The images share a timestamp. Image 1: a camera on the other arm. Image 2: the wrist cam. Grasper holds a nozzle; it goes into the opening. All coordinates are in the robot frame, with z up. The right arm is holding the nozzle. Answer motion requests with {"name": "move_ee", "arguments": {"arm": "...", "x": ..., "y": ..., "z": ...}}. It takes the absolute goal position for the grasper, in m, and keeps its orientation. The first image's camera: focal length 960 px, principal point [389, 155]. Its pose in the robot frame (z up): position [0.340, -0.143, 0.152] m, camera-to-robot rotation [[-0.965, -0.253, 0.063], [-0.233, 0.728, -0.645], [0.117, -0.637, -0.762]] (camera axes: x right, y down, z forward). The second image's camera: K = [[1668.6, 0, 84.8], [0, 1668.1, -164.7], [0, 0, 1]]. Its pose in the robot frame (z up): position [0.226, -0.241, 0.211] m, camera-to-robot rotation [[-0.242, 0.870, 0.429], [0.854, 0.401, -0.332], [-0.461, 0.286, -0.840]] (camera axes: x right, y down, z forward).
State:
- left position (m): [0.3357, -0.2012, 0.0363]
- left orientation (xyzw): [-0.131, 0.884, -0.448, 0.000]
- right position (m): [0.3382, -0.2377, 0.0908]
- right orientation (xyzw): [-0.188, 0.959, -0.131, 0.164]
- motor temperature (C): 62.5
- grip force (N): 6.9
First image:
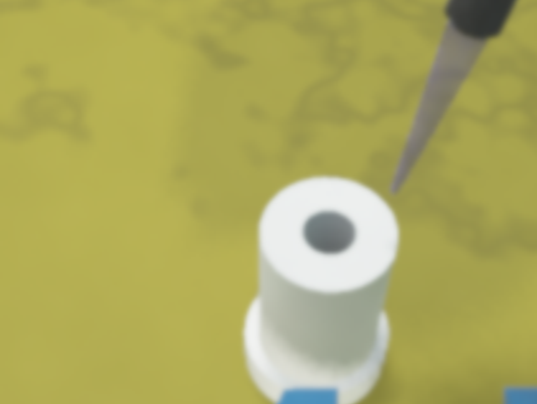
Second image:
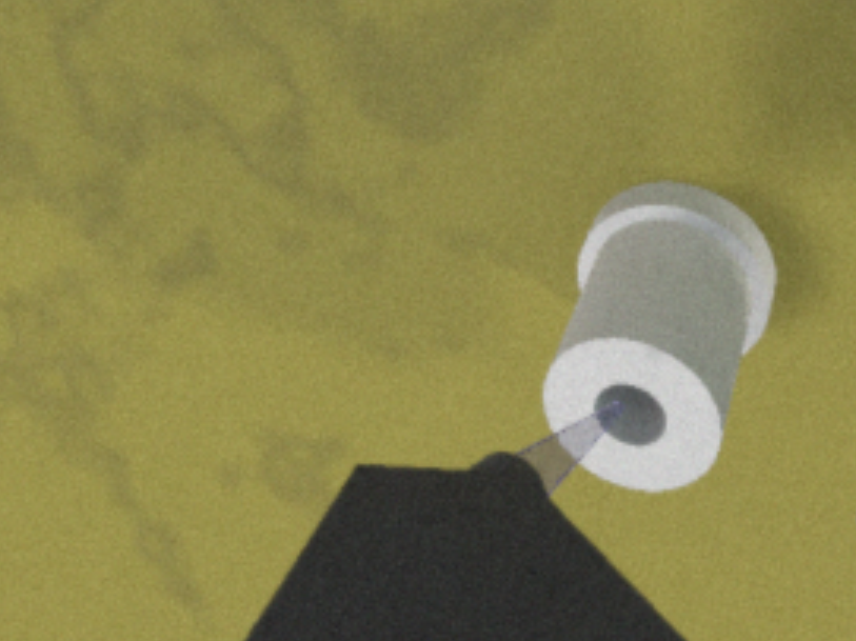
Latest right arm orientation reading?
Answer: [-0.188, 0.959, -0.131, 0.164]
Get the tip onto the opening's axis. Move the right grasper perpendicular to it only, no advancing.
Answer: {"name": "move_ee", "arguments": {"arm": "right", "x": 0.3462, "y": -0.2354, "z": 0.0908}}
